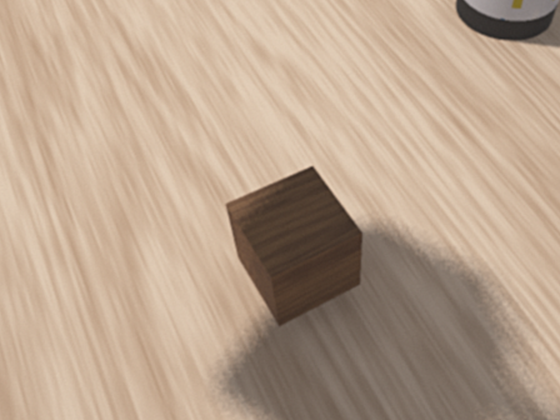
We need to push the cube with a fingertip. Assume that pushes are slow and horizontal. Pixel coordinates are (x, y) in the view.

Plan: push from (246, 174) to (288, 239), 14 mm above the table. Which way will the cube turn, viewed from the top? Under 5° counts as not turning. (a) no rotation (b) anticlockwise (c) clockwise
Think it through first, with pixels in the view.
In the view, it goes mostly down.
The center of mass is at (295, 246). Projected to the push's height, it's at (296, 253).
The push's line passes through the center of mass.
Pushing down, through the center of mass, slides it with almost no turn.
Answer: a
